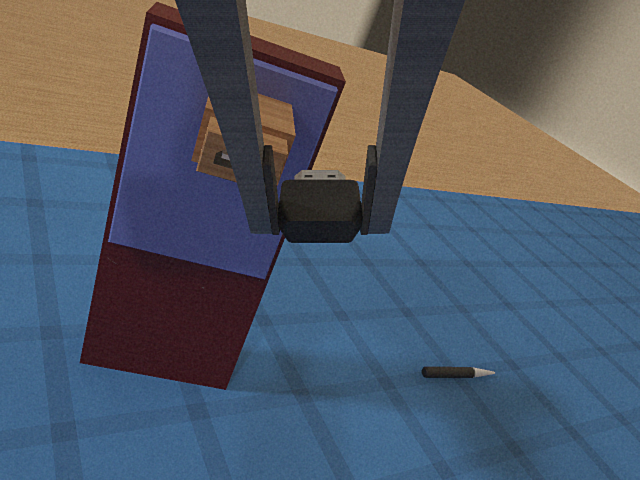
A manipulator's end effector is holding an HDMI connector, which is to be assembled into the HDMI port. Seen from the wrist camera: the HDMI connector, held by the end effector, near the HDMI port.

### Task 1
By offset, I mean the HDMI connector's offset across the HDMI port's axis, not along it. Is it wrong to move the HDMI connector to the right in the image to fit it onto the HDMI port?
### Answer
Yes
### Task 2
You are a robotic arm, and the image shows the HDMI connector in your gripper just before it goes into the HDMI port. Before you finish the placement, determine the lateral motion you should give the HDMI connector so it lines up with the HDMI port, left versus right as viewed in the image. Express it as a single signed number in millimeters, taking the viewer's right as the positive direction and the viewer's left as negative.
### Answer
-21.2 mm
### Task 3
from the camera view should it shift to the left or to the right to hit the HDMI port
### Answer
to the left
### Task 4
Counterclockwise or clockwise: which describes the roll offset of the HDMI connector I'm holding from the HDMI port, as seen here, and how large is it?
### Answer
Counterclockwise, 20.3°.
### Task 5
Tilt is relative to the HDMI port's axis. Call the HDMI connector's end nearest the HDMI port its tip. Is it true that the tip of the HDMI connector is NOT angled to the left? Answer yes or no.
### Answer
yes
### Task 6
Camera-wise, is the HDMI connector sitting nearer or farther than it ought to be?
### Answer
farther
